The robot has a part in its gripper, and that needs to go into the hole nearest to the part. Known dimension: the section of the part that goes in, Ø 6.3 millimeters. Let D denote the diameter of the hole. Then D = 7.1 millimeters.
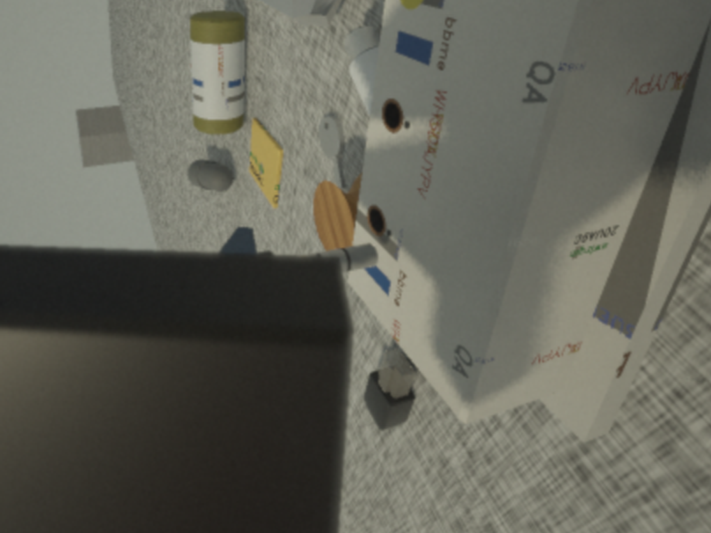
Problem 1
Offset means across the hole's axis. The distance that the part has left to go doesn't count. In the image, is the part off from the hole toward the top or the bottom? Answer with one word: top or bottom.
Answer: bottom
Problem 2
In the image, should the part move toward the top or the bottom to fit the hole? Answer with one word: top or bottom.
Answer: top
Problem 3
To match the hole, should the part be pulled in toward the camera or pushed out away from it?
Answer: Pushed out
